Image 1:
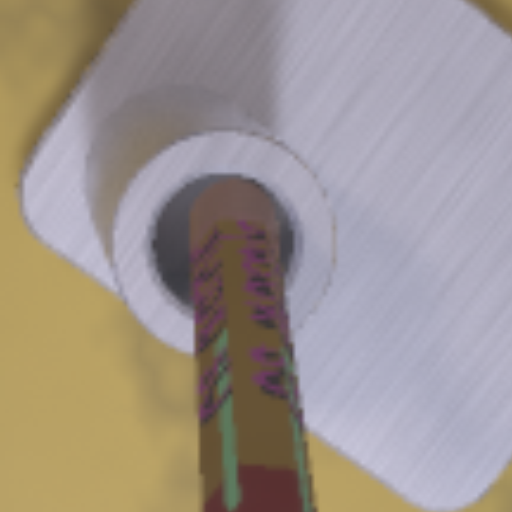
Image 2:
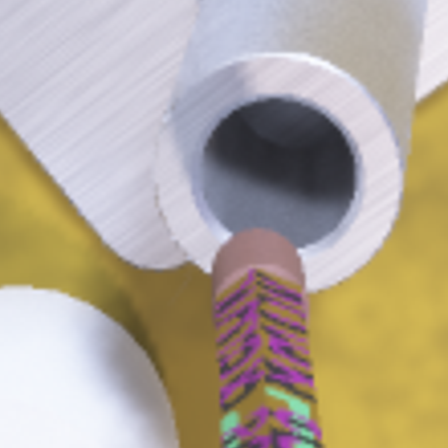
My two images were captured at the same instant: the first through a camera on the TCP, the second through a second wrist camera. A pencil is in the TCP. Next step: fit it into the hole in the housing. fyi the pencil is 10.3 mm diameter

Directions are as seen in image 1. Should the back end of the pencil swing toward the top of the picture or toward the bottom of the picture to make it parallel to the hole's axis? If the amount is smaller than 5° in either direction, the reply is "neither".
up

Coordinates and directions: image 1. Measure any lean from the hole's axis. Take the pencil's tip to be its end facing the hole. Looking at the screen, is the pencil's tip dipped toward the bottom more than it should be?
No

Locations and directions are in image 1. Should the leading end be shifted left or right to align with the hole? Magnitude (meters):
right, 0.0005 m

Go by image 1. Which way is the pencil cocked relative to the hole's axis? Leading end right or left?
right

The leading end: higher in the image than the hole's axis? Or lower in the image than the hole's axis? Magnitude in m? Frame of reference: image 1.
higher, 0.0052 m

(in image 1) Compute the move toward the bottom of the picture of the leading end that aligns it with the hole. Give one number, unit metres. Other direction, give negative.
0.0052

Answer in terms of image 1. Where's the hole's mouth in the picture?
(224, 246)

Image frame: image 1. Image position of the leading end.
(232, 219)

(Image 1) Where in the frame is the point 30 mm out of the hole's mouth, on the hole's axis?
(253, 285)

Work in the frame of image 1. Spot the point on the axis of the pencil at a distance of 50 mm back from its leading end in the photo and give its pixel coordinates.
(246, 366)

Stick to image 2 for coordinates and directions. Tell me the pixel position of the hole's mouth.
(277, 179)

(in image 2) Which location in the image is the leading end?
(257, 272)

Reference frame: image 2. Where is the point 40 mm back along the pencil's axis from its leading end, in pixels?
(268, 396)

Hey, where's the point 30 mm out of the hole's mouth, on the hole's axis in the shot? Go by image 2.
(251, 293)

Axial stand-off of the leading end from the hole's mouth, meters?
0.0136 m

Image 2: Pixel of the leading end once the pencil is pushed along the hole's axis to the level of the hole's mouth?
(268, 222)

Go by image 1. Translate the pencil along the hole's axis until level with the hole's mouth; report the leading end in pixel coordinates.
(220, 204)
